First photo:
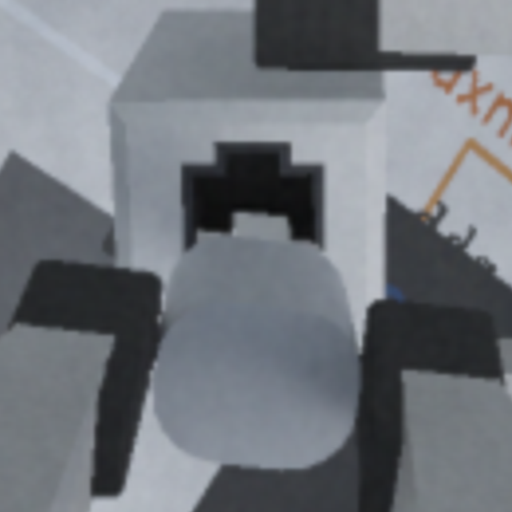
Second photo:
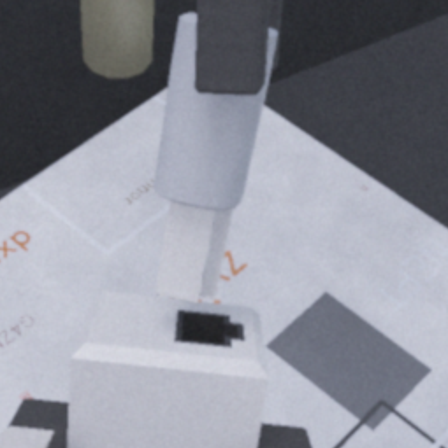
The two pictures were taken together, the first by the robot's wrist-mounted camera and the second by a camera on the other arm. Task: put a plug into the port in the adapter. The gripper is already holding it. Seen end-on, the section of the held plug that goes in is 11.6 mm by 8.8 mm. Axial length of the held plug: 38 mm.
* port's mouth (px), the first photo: [253, 208]
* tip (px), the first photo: [254, 270]
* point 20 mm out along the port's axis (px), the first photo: [241, 269]
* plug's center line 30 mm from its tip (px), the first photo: [256, 358]
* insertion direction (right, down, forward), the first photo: [0.02, -0.36, 0.93]
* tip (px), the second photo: [182, 286]
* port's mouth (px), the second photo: [203, 327]
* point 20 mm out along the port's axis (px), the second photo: [218, 205]
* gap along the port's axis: 0.69 cm
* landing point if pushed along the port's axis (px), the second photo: [177, 326]
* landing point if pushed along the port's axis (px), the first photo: [258, 249]
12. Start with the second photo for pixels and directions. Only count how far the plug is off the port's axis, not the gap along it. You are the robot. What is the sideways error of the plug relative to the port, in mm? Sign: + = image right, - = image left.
-4.2 mm
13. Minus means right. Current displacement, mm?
4.2 mm
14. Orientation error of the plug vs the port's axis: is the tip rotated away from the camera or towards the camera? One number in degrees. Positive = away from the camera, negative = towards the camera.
3
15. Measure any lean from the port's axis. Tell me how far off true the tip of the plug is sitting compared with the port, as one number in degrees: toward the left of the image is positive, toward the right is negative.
4°
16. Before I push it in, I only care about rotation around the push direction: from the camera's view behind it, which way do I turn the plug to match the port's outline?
Counterclockwise
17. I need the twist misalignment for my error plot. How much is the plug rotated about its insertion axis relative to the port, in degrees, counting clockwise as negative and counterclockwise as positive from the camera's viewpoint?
-7°
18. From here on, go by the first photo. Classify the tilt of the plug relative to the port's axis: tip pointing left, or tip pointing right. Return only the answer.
left
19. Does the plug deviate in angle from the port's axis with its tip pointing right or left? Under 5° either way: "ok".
ok
